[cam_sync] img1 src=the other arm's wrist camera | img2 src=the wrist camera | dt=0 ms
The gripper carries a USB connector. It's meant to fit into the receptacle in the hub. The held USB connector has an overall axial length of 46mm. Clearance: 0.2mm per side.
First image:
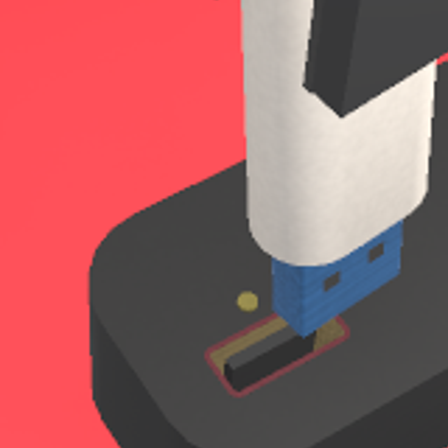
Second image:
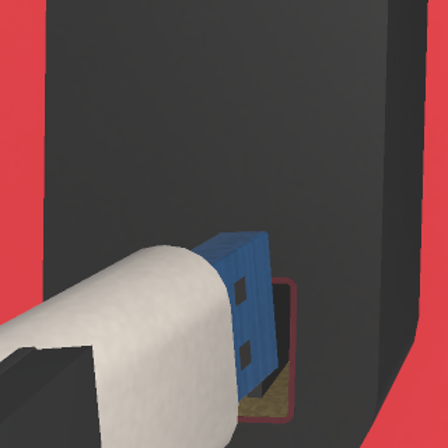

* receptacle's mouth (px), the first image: (277, 344)
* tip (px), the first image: (336, 291)
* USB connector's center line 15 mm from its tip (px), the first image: (339, 182)
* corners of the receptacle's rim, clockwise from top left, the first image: (208, 354), (317, 296), (346, 333), (236, 393)
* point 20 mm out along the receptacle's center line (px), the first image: (294, 224)
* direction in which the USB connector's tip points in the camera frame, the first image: [0.02, 0.69, 0.72]
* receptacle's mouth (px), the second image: (262, 349)
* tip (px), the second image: (249, 299)
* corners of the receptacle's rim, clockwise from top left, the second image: (237, 281), (291, 283), (288, 417), (234, 415)
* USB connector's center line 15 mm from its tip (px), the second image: (154, 369)
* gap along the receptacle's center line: 4 mm
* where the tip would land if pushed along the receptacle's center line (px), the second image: (265, 282)
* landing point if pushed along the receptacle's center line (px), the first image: (332, 315)

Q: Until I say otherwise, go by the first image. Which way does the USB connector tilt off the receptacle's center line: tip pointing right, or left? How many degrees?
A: 6° right

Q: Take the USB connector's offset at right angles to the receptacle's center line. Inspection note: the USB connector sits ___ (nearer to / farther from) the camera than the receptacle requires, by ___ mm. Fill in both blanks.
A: Farther from, 4 mm

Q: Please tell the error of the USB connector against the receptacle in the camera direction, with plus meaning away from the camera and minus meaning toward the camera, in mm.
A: +4 mm

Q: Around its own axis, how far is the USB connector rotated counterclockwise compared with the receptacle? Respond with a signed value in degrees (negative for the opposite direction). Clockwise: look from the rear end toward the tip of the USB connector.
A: +6

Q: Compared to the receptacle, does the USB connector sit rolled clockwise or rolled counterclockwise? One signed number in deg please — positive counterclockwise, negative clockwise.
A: +6

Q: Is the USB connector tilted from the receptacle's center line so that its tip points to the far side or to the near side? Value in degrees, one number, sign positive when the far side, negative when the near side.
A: -6

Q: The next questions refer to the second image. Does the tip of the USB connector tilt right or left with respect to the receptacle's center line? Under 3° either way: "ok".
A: right

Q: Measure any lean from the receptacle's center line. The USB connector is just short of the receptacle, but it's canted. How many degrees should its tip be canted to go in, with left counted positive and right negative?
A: +8°
